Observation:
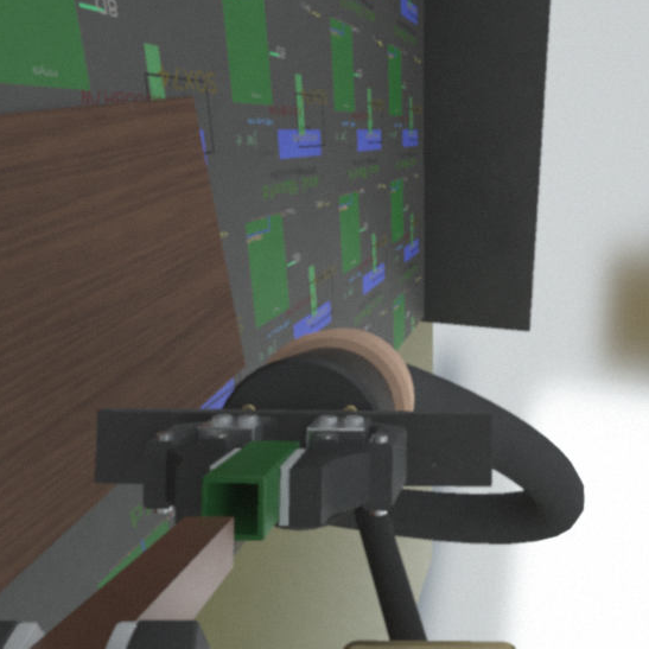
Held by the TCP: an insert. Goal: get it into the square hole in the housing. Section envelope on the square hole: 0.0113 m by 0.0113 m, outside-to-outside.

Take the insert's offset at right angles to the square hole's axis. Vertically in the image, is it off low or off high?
Low
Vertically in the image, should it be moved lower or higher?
Higher
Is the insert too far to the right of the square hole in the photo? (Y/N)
N
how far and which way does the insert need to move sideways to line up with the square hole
2 mm right
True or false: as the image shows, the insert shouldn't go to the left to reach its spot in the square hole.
True
